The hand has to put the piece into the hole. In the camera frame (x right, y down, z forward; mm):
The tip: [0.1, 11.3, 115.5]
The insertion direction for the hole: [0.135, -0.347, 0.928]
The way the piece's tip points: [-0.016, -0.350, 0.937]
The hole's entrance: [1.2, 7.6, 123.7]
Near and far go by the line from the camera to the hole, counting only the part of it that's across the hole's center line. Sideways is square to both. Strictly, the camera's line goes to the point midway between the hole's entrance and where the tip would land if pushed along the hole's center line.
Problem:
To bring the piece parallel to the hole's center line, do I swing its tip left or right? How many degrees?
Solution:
8.3° right
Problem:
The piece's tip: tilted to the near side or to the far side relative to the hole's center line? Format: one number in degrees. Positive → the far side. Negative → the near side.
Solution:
2.4
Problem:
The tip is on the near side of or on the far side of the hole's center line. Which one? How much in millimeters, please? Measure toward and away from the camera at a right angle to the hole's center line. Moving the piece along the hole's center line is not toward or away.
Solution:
0.6 mm to the far side
